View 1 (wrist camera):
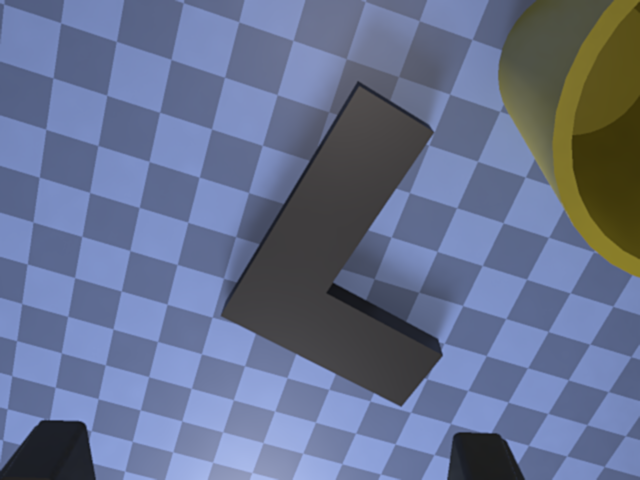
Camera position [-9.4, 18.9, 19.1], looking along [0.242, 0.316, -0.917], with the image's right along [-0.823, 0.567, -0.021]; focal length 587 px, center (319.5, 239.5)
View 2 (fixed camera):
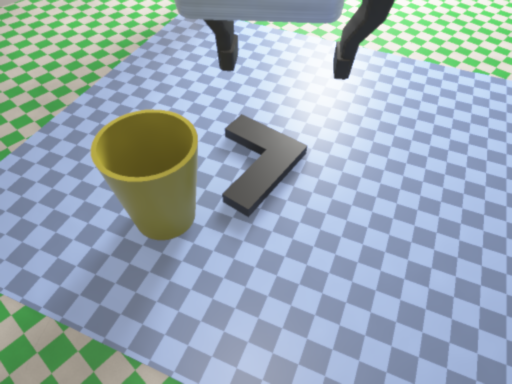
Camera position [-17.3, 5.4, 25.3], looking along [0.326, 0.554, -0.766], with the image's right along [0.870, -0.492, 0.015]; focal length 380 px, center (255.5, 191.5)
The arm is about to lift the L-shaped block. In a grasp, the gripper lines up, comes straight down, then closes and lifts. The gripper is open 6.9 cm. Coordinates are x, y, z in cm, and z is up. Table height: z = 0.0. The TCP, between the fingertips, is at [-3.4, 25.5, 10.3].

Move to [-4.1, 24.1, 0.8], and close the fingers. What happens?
It's held firmly, and lifts cleanly.

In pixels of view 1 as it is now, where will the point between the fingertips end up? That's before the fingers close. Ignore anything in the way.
[290, 222]

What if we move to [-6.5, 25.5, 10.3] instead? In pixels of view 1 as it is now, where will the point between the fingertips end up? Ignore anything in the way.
[404, 404]

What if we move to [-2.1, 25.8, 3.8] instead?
[264, 334]

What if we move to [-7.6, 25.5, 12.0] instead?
[478, 446]

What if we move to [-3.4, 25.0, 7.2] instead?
[271, 363]

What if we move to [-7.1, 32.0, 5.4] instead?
[519, 433]

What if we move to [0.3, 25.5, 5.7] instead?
[181, 405]

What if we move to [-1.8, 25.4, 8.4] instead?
[221, 434]
